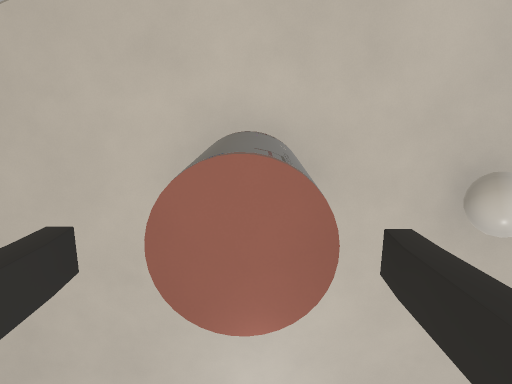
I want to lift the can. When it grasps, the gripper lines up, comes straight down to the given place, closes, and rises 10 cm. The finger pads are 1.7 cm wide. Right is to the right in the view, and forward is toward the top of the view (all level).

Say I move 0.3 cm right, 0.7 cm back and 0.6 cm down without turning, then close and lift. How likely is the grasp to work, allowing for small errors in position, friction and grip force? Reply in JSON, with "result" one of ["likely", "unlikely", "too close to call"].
{"result": "unlikely"}
